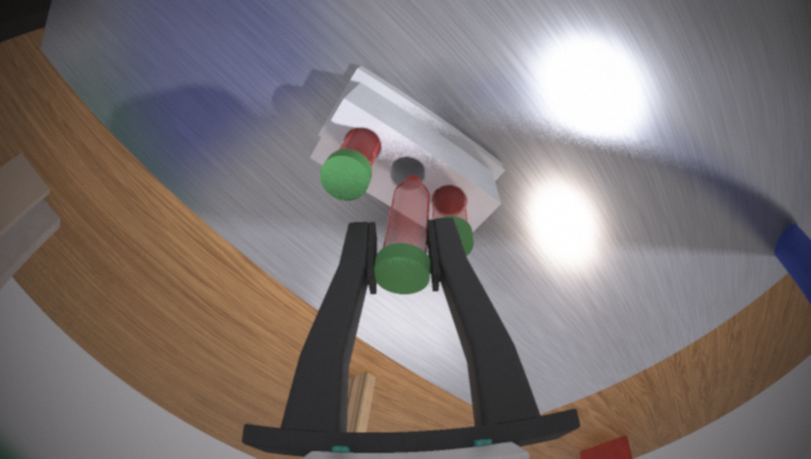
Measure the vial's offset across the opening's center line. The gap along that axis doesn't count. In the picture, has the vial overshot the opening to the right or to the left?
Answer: It has overshot to the right.

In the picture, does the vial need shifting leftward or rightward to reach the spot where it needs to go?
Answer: It needs shifting leftward.

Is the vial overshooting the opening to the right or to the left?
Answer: right

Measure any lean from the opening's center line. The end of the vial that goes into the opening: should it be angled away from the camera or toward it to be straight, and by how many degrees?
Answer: Away from the camera, 5°

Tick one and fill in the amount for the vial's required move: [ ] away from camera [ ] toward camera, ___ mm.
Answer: Toward camera, 1.4 mm
